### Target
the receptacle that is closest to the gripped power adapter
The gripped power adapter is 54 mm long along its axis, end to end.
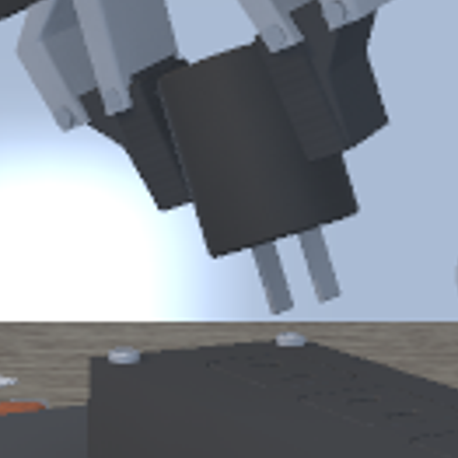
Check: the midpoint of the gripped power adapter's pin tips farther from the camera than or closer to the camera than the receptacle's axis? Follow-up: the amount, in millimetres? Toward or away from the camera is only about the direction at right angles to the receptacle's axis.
Unclear from this view: somewhere between 2 mm closer and 13 mm farther. I'd look again from closer, or from another side.
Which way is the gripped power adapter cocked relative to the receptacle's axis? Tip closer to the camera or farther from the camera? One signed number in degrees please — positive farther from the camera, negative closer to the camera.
-6
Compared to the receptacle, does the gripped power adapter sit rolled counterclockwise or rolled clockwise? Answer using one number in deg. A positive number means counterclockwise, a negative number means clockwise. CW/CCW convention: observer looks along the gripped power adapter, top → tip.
22
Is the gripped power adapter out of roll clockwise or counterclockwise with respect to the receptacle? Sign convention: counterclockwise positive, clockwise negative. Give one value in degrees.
22
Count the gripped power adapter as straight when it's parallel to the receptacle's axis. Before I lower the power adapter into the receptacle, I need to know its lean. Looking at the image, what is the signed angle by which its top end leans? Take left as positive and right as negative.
19°
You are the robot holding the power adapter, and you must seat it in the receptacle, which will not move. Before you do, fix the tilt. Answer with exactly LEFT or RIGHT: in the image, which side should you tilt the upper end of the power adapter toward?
RIGHT
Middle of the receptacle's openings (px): (280, 369)
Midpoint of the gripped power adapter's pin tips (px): (306, 305)
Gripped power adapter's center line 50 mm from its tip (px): (236, 77)
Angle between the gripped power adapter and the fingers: 11°
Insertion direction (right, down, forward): [-0.03, 1.00, 0.05]
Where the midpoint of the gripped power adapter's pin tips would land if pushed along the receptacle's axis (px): (305, 368)
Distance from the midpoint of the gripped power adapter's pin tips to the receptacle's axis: 5 mm
